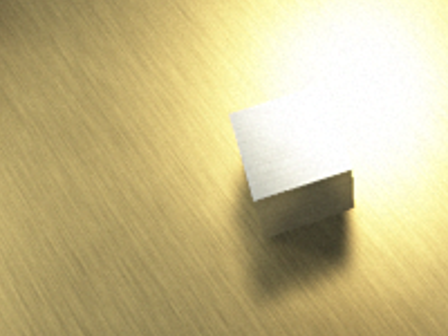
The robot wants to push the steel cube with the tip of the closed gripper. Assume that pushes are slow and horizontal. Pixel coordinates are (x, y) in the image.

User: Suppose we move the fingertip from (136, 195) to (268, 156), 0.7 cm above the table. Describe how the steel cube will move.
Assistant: It slides, and turns clockwise by about 35° (seen from above).

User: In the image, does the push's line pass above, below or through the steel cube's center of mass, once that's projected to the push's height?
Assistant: Above it

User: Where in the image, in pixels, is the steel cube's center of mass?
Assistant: (293, 162)

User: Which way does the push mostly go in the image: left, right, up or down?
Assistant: right
